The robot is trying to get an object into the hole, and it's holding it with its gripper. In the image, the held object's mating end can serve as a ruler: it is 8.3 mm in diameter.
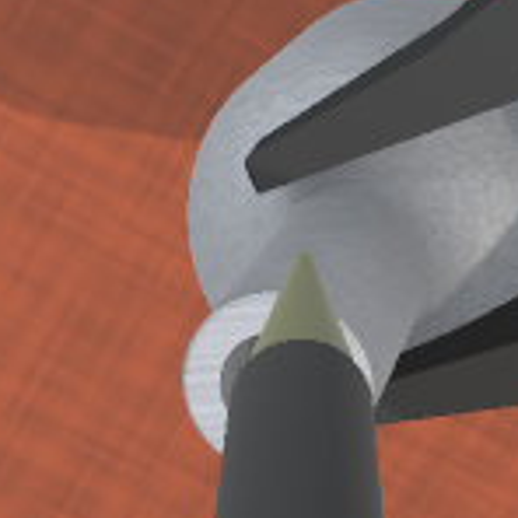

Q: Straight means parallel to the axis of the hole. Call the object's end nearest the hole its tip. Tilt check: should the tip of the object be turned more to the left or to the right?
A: right

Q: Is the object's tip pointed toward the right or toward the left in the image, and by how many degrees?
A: Toward the left, 11°

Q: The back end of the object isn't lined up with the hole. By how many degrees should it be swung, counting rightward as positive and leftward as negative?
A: -11°

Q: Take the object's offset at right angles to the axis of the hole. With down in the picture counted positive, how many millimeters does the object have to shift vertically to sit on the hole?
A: 11.3 mm

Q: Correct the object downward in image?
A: Yes

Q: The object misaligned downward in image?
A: No

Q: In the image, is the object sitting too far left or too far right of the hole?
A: Right

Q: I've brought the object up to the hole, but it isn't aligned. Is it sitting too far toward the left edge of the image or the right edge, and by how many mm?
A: The right edge, 2.7 mm
